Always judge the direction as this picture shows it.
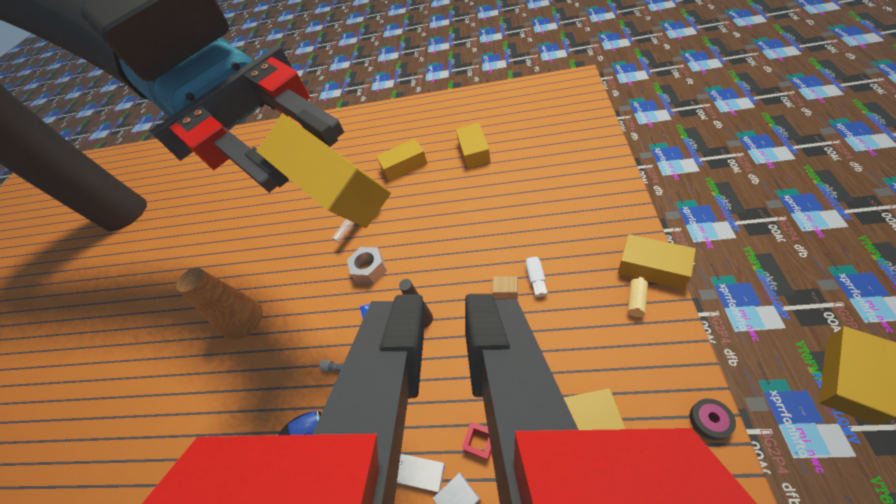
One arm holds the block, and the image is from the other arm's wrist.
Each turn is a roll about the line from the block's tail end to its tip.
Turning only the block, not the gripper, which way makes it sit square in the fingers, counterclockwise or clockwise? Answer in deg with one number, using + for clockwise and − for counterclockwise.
+21.0

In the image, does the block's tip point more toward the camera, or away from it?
Toward
